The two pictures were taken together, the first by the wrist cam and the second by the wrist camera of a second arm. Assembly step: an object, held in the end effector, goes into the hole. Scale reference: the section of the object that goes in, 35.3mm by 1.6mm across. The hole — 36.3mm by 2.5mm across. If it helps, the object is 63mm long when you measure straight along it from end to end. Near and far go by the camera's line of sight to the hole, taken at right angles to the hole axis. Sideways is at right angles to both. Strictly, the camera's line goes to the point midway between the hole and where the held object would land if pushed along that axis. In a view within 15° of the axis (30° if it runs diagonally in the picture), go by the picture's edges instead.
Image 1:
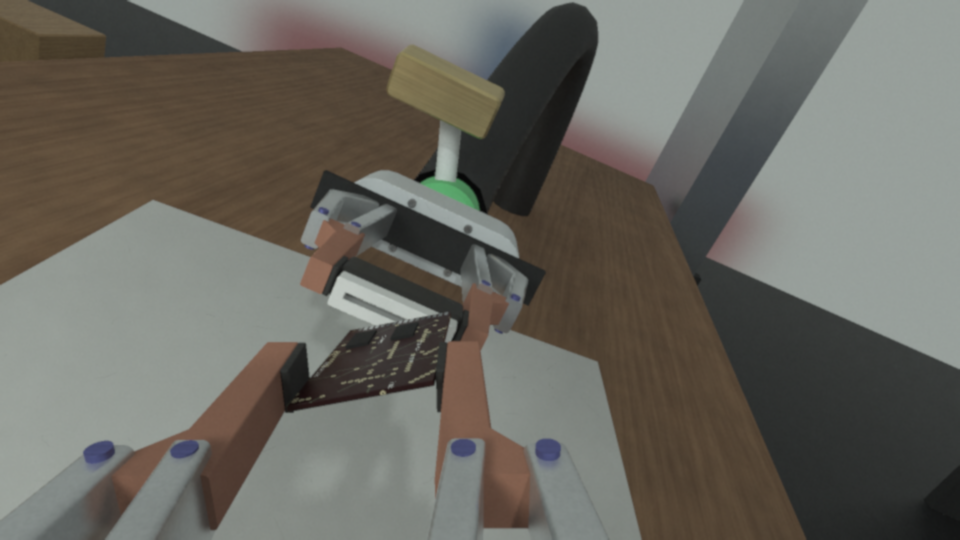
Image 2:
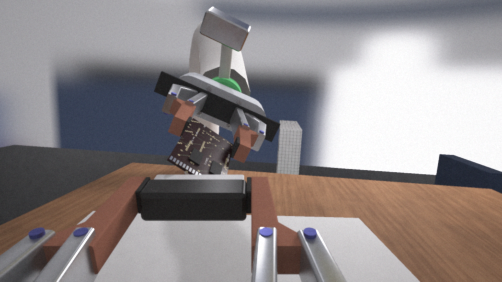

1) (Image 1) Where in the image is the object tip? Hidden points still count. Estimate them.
(400, 322)
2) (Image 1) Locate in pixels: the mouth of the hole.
(391, 316)
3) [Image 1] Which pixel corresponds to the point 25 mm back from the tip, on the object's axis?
(388, 345)
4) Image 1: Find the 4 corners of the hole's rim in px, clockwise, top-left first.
(345, 292), (439, 334), (437, 340), (342, 299)
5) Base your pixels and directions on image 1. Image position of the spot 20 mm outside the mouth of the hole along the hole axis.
(380, 339)
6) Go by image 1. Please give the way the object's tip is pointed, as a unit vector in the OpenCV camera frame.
[0.01, -0.18, 0.98]
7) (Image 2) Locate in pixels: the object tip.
(195, 176)
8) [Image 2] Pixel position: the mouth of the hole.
(200, 184)
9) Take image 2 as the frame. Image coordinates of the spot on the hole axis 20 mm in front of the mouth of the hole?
(206, 168)
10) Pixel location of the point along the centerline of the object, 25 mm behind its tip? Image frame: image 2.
(203, 155)
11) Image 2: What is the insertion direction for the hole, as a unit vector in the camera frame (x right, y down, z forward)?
[0.00, 0.32, -0.95]
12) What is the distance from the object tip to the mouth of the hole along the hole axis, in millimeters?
5.7
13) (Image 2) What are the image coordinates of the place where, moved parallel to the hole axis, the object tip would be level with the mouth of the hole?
(193, 181)
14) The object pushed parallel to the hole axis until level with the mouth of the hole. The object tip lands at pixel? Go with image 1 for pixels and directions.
(403, 316)
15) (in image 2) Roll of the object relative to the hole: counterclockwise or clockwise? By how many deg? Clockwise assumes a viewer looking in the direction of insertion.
36.1° counterclockwise
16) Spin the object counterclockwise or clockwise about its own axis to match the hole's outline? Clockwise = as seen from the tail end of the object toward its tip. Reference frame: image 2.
clockwise
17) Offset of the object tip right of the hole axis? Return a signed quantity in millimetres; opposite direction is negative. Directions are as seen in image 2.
-4.1
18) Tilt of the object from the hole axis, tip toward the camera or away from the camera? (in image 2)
away
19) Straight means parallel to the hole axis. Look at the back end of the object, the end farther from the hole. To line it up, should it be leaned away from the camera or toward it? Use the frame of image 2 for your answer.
Away
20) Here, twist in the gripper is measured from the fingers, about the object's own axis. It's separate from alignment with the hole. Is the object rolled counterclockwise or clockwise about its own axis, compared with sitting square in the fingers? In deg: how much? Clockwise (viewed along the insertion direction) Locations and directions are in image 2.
11.1° counterclockwise
